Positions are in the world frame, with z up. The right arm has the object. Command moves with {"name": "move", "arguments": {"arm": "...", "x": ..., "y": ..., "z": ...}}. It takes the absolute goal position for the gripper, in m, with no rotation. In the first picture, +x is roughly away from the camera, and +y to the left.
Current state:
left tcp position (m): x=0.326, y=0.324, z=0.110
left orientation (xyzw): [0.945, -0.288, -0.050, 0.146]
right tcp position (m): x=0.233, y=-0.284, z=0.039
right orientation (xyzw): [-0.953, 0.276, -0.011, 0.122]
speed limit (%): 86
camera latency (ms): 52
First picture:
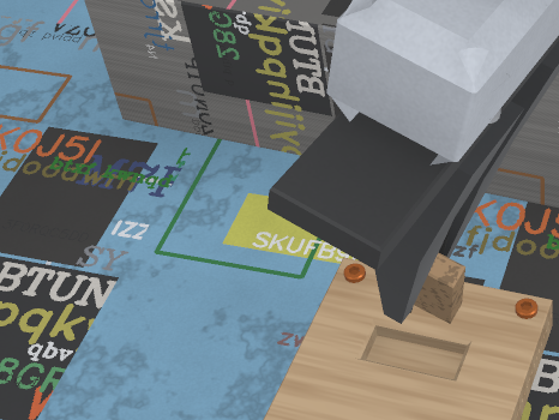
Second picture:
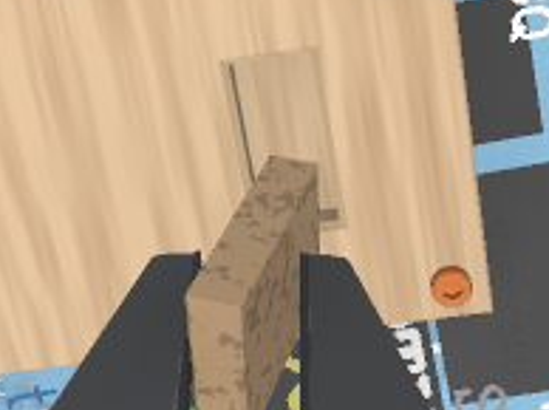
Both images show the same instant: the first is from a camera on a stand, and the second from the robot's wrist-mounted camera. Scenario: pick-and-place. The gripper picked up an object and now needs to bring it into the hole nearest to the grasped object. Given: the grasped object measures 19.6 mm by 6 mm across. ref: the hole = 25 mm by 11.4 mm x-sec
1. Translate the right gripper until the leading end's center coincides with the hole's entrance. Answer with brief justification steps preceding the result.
Now at x=0.233, y=-0.284, z=0.039
Move by x=-0.001, y=0.003, z=-0.019
x: 0.233 - 0.001 = 0.232
y: -0.284 + 0.003 = -0.281
z: 0.039 - 0.019 = 0.020
Answer: {"name": "move", "arguments": {"arm": "right", "x": 0.232, "y": -0.281, "z": 0.020}}

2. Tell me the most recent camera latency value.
52 ms
